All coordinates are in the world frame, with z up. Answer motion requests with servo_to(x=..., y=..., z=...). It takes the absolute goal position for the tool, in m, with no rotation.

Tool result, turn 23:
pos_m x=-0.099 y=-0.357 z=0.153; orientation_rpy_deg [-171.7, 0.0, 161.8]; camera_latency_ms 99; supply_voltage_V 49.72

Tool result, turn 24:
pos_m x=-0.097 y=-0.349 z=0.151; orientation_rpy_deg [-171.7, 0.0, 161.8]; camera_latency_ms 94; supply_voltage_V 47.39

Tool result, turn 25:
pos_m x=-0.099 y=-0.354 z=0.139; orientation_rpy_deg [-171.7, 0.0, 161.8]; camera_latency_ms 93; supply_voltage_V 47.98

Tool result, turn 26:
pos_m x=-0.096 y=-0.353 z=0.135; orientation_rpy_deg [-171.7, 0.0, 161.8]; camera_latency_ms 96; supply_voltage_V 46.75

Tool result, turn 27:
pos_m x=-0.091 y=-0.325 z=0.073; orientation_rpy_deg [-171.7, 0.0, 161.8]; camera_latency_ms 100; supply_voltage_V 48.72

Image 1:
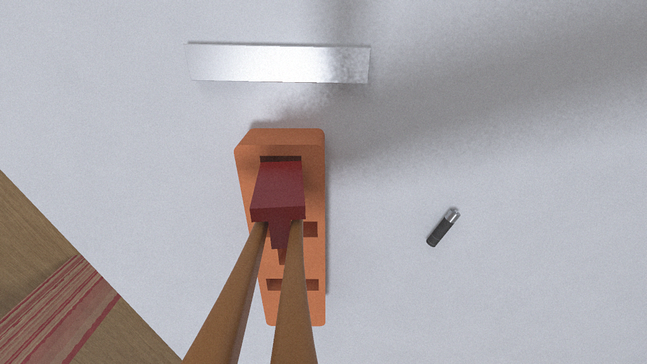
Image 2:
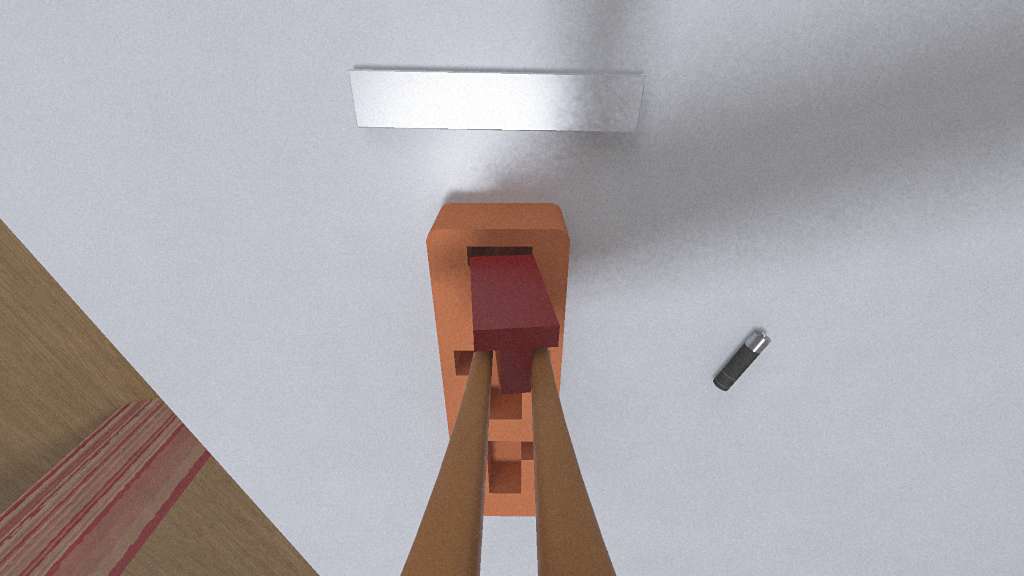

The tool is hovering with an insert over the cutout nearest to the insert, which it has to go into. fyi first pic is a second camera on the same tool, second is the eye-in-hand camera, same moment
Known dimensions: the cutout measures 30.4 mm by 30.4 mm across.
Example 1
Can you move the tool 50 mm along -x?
servo_to(x=-0.141, y=-0.325, z=0.073)
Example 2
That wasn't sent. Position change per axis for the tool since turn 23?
x=0.008 y=0.032 z=-0.080
